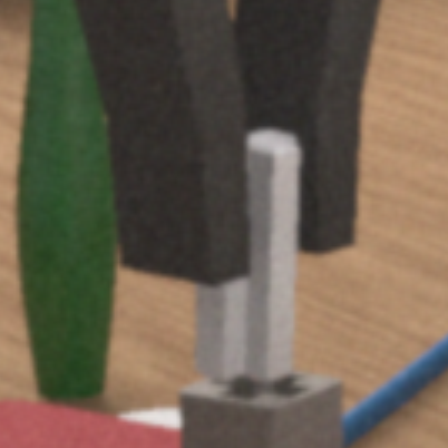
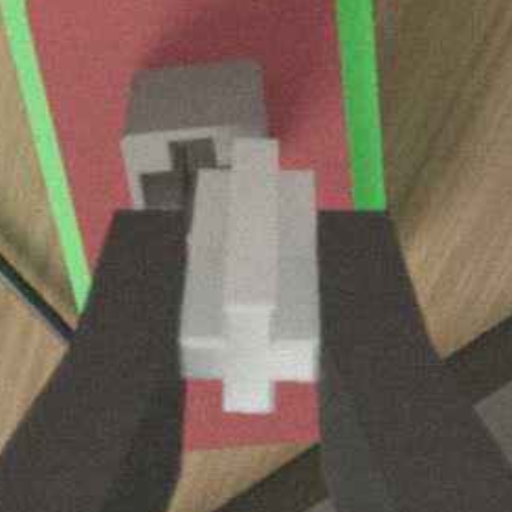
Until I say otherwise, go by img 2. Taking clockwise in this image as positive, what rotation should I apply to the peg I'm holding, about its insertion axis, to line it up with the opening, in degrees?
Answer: -6.6°
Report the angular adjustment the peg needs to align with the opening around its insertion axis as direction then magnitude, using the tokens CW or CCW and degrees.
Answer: CCW 6.6
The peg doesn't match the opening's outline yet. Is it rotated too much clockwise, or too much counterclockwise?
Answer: It's rotated too much clockwise.
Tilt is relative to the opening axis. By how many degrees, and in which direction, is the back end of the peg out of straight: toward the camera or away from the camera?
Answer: 2.3°, toward the camera
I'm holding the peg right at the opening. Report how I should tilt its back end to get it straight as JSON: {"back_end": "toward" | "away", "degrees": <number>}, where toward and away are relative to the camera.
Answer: {"back_end": "away", "degrees": 2.3}
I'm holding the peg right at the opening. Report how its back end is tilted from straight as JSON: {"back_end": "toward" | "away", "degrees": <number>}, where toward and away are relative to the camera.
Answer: {"back_end": "toward", "degrees": 2.3}
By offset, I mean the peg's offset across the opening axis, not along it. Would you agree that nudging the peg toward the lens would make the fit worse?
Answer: Yes
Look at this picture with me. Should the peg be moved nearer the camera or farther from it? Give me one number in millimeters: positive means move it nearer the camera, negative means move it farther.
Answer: -3 mm
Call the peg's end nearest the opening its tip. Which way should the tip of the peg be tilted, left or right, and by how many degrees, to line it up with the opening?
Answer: Left, 1.5 degrees
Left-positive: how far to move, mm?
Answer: 7 mm
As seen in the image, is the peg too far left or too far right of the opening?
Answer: Too far right
